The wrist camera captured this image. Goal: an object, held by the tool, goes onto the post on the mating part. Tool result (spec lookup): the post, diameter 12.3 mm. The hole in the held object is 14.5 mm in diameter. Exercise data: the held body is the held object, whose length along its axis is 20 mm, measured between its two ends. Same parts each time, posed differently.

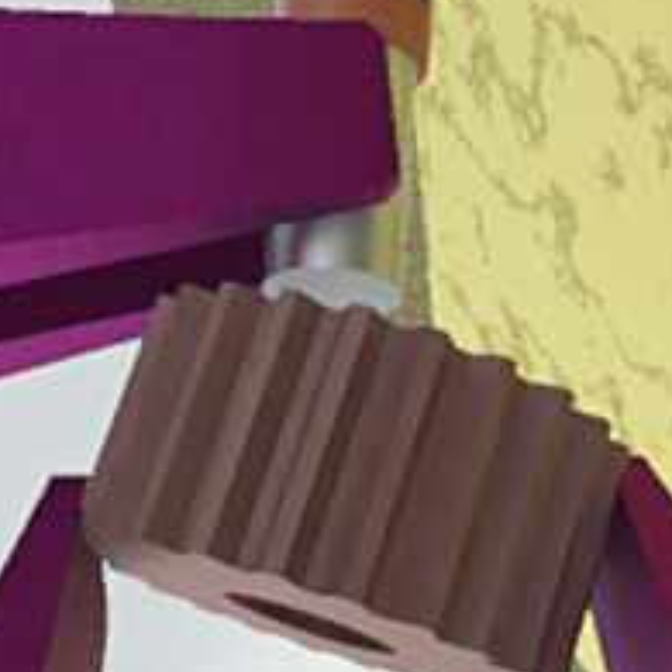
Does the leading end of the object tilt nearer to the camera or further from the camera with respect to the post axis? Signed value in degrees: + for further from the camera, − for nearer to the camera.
-1.5

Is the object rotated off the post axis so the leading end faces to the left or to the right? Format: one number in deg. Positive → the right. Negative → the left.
14.1

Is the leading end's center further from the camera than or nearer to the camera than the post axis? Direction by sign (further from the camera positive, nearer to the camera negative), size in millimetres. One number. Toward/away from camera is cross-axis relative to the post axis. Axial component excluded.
-4.2
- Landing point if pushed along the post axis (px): [394, 280]

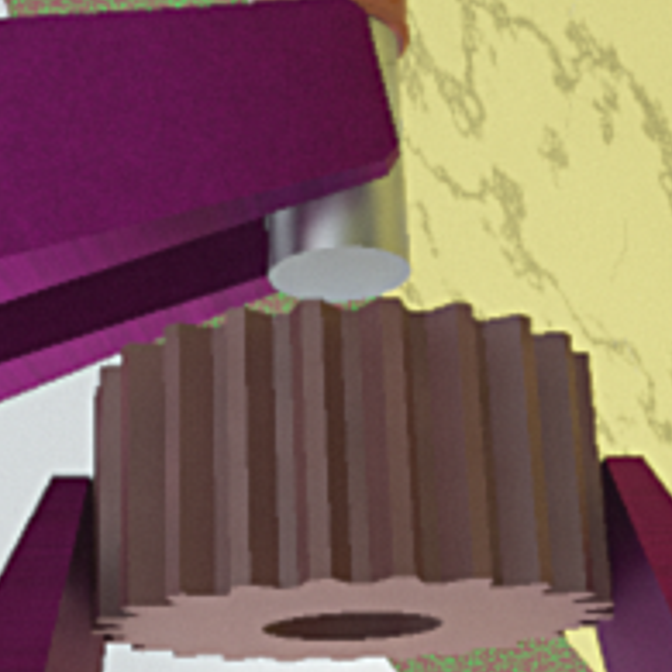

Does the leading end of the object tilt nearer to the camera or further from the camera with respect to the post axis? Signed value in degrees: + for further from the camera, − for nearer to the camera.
0.2

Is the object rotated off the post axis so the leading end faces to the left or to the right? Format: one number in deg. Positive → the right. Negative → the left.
0.2

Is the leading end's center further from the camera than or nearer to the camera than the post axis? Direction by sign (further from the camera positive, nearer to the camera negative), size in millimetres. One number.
-0.8
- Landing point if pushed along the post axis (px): [337, 271]

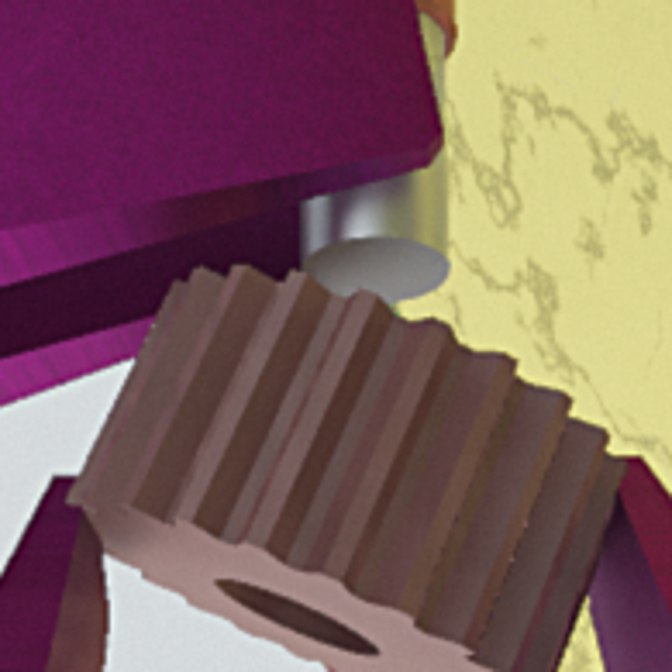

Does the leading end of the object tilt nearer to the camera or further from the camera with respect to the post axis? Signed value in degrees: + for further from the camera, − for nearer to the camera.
-2.0

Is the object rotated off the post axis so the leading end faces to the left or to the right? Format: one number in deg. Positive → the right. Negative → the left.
22.8

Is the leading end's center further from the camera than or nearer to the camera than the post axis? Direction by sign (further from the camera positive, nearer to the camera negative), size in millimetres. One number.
6.0
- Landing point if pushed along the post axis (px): [391, 303]

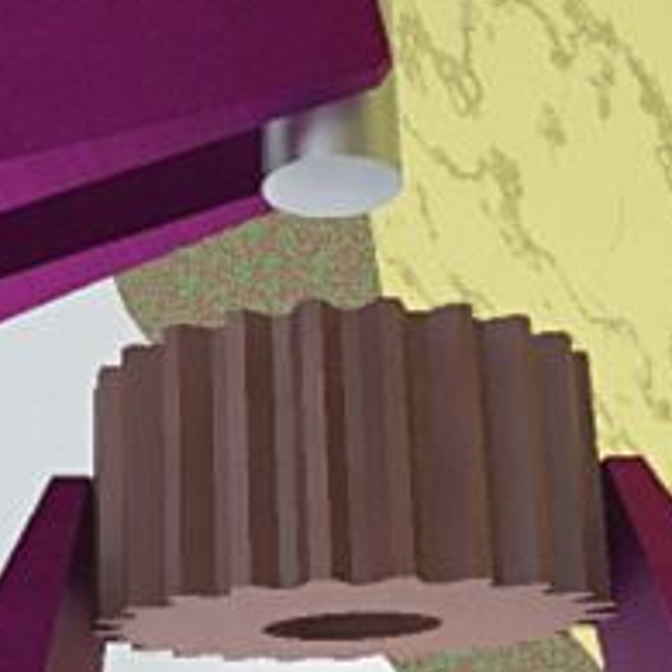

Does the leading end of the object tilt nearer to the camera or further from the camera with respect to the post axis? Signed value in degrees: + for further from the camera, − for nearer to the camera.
0.0

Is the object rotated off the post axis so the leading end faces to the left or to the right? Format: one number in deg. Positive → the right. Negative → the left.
0.0

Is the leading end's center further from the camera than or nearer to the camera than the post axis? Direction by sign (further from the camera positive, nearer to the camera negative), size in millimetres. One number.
0.0
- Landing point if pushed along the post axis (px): [333, 188]

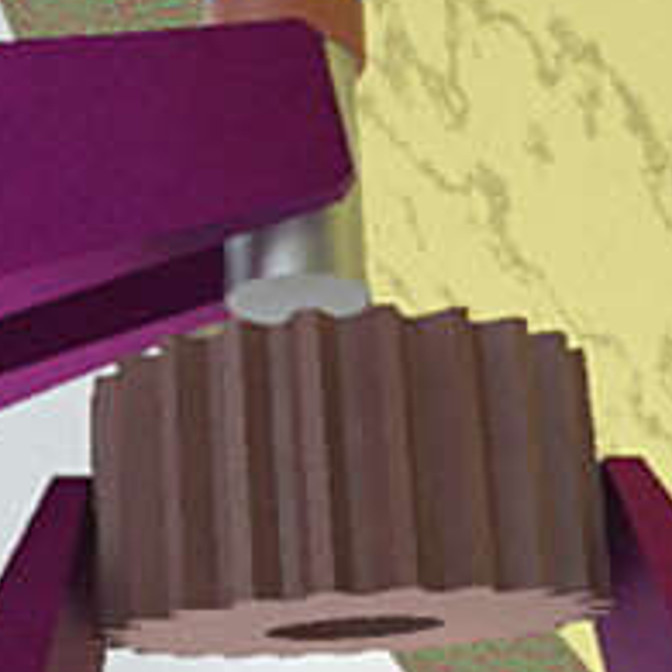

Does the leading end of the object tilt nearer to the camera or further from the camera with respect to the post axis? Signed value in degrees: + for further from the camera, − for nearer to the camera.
-1.3

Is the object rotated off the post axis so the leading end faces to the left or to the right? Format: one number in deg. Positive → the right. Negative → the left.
-1.0

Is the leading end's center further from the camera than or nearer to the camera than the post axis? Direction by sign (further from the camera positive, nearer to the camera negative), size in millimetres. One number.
-1.1
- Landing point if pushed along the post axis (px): [333, 293]
